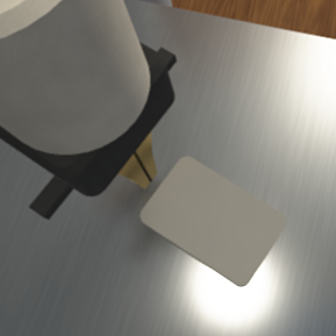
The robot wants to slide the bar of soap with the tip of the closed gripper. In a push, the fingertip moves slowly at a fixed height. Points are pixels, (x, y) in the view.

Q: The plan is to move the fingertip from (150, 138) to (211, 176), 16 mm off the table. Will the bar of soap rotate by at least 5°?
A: Yes
